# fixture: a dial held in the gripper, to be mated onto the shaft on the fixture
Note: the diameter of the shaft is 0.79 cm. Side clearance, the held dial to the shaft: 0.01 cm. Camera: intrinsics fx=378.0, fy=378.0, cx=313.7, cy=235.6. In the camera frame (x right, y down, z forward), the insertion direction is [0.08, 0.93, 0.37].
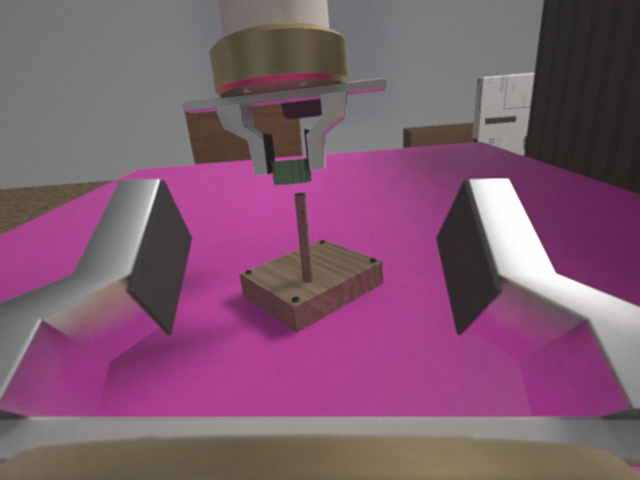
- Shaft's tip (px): [299, 193]
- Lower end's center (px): [292, 182]
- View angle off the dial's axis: 85 degrees
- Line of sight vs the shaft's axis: 75 degrees
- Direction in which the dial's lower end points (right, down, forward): [0.09, 0.97, 0.22]
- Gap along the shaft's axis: 7.9 mm
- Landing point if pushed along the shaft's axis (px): [293, 194]
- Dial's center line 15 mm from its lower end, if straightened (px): [290, 160]

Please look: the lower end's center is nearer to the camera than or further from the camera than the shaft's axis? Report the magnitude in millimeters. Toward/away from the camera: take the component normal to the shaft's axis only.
Hard to tell from this view: probably between 7.0 mm nearer and 4.0 mm further. I'd look again from closer, or from another side.

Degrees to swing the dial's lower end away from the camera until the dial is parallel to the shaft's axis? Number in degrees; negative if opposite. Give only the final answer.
9

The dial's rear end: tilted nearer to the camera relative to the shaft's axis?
No

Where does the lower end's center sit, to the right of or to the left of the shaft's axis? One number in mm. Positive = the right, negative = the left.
-4.1

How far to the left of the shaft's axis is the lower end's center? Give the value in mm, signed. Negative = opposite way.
4.1
